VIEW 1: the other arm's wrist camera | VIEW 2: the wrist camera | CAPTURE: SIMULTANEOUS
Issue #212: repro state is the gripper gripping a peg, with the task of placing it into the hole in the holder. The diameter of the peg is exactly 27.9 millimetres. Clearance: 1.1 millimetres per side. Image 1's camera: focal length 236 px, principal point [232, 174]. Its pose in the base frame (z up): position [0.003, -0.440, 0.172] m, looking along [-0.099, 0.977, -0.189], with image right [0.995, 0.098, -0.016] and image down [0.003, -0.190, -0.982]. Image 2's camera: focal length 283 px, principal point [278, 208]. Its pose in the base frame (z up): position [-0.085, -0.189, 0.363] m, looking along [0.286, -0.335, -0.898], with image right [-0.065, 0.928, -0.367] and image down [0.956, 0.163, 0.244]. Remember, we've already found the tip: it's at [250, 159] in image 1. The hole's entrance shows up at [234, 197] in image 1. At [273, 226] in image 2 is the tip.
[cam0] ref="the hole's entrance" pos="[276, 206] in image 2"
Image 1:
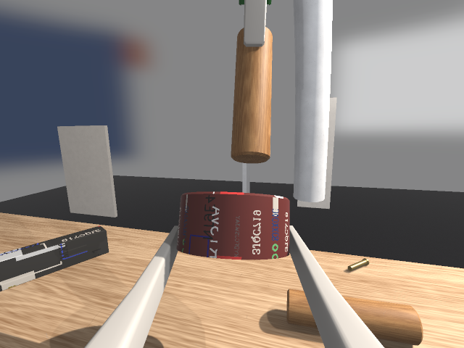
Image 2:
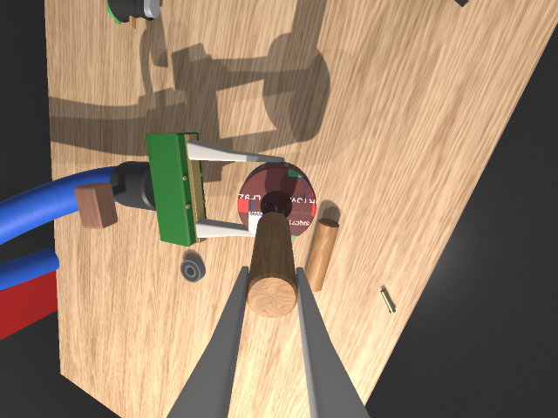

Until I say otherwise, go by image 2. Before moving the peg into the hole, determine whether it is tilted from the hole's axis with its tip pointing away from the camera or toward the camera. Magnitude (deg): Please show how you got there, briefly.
If it were straight, the peg would be seen about 22° from end-on
It's seen about 22° from end-on
Its rear end leans 22 - 22 = 0°
=> 0 degrees

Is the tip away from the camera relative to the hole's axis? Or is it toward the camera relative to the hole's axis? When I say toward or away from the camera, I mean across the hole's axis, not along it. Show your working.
Image 2: tip at [273, 226], hole at [276, 206]
Image 1: tip at [250, 159], hole at [234, 197]
Let g be the gap along the axis, d the offset away from image 2's camera, and s the offset to the right in image 2
s ≈ -1.5 mm
In image 2 it looks 17.6 mm out along the axis: 0.3 g + 0.95 d + 0.01 s = 17.6
In image 1 it looks 27.2 mm out along the axis: 1.0 g + 0.01 d - 0.08 s = 27.2
Solving: g = 27.0 mm, d = 10.0 mm
=> Away
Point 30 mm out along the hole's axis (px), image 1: [236, 155]
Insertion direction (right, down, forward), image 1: [-0.04, 0.98, -0.18]
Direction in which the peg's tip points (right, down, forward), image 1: [-0.05, 0.98, -0.19]
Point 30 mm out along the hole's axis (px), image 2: [275, 216]
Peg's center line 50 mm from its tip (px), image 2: [272, 253]
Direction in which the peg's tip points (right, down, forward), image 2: [-0.01, -0.31, 0.95]
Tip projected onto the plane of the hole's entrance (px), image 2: [274, 216]
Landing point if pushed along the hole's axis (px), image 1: [249, 197]

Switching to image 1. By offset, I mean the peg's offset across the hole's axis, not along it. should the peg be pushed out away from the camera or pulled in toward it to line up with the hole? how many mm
pushed out away from the camera, 2.1 mm

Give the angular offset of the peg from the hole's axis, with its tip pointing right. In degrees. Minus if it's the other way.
0

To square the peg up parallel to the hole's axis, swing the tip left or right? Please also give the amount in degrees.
0 degrees

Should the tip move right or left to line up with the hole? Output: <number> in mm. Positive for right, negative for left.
-9.9
